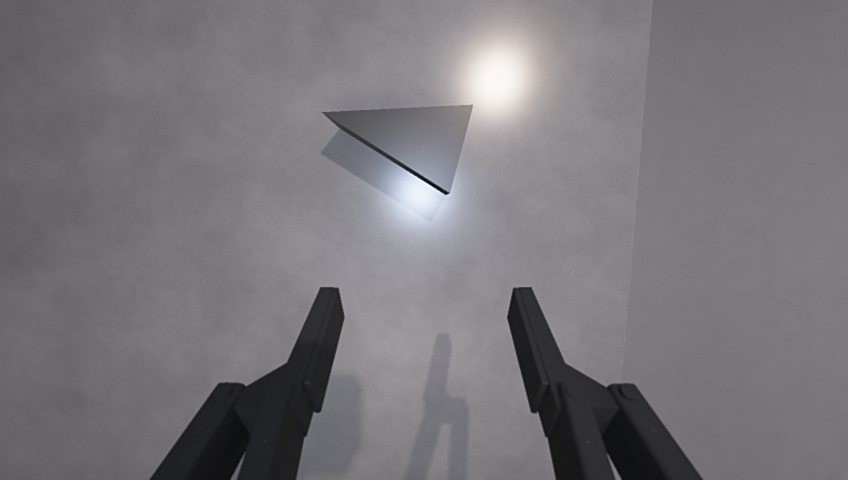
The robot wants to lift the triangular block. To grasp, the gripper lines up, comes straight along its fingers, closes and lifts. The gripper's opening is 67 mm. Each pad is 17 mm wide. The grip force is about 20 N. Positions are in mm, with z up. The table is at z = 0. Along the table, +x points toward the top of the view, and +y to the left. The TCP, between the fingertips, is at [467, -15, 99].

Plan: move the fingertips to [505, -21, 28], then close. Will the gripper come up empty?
Yes
